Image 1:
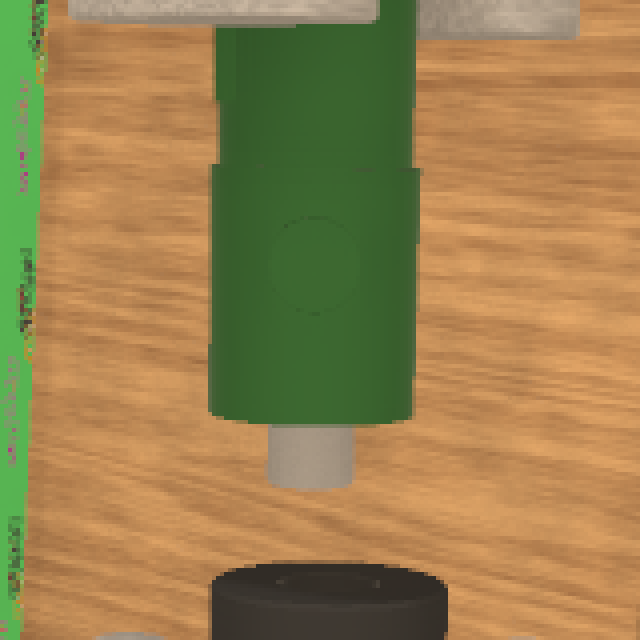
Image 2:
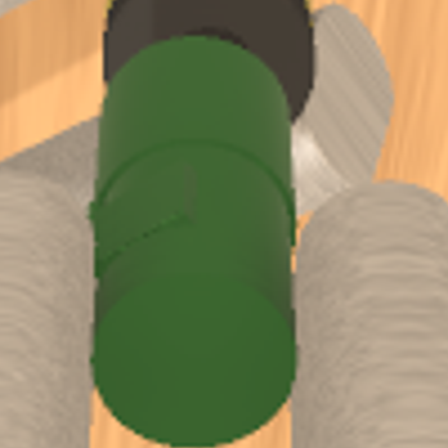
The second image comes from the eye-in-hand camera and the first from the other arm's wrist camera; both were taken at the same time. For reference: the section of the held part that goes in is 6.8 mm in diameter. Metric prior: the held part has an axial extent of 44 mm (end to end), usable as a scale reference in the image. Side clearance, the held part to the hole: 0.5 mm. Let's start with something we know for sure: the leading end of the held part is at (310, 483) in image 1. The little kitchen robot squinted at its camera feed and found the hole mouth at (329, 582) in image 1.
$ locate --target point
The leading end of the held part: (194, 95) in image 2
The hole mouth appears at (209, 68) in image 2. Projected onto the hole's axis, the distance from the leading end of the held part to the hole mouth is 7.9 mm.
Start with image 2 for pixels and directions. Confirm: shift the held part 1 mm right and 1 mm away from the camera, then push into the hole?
Yes. It's already straight, so go ahead.
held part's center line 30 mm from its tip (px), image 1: (317, 82)
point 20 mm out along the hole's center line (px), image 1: (334, 326)
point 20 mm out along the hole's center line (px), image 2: (209, 172)
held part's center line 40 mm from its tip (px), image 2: (194, 336)
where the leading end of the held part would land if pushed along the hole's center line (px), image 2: (195, 56)
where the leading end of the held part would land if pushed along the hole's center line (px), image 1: (308, 582)
